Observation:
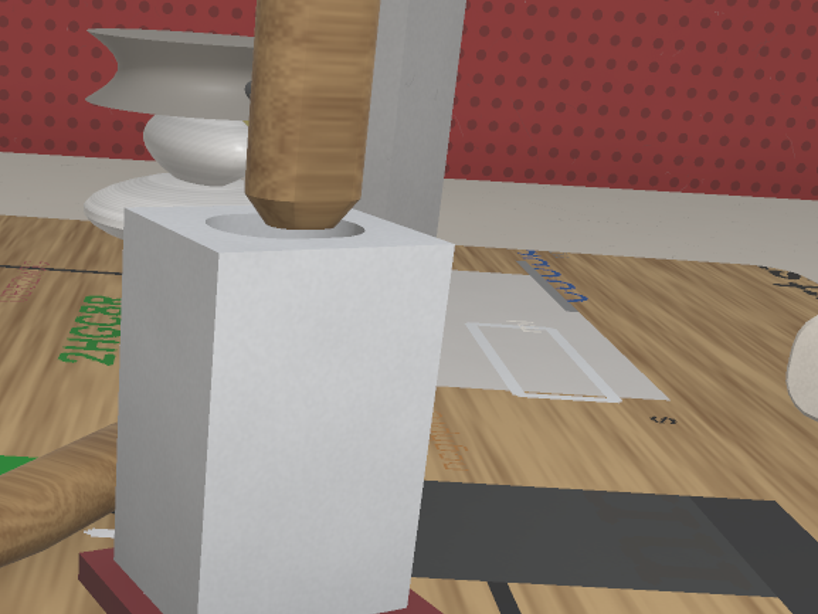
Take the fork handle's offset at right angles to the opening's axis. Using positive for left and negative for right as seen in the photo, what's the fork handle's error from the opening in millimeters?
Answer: -2.0 mm
